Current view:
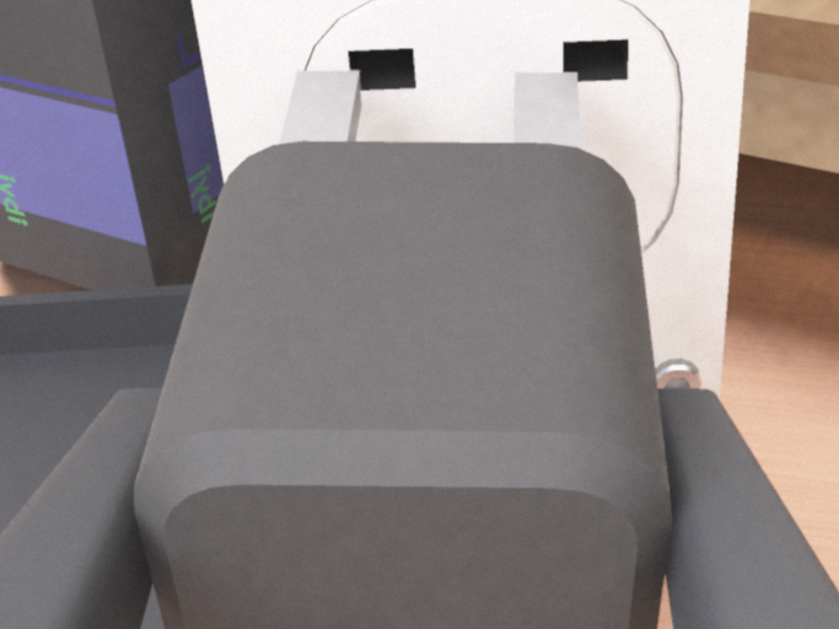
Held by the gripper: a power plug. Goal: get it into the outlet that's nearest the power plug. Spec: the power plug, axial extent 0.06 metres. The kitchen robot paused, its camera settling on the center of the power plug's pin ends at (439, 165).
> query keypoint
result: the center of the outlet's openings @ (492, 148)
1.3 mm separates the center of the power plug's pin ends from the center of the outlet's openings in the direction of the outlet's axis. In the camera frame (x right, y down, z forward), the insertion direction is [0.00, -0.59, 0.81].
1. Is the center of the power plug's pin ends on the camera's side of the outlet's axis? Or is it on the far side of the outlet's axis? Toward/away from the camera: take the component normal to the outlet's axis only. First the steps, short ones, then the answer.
Tip at (439, 165), outlet at (492, 148)
Gap along the axis ≈ 1.3 mm
Pushed straight in, it lands at (440, 159)
Its miss has a component of 12.5 px away from the camera
Scale that way ≈ 8.42 px/mm
Offset = 12.5 / 8.42 = 1.5 mm
Final answer: far side
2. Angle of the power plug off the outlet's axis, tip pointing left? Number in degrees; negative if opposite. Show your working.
Tip at (439, 165)
50 mm back along its center line: (412, 513)
If it were straight, that would be at (422, 466)
The difference has a component of 9.6 px left
At about 12.85 px/mm, that's 9.6 / 12.85 = 0.7 mm
Its rear end leans asin(0.7 / 50) = 1° that way, so its tip points right
Final answer: -1
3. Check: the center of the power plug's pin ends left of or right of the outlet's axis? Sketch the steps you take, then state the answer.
Tip at (439, 165), outlet at (492, 148)
Gap along the axis ≈ 1.3 mm
Pushed straight in, it lands at (440, 159)
Its miss has a component of 52.0 px left
Scale that way ≈ 9.3 px/mm
Offset = 52.0 / 9.3 = 5.6 mm
Final answer: left
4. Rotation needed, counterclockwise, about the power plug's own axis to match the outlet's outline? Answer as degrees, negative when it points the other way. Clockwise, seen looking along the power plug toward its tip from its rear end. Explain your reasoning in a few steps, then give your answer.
Across its tip, its midline runs from (307, 164) to (572, 166)
Matched to the outlet, that would run from (308, 169) to (572, 161)
So it's rolled about 2° clockwise
Final answer: 2
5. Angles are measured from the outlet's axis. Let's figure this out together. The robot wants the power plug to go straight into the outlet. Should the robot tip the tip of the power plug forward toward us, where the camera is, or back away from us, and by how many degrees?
Back away from us, 6 degrees.
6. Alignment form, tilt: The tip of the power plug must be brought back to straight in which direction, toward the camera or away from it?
The tip must be brought back 6° away from the camera.
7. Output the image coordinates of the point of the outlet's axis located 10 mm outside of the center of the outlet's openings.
(492, 193)
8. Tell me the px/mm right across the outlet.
9.3
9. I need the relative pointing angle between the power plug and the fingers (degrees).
9°
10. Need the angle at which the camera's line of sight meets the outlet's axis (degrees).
26°
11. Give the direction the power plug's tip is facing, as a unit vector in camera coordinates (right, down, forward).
[0.02, -0.67, 0.75]
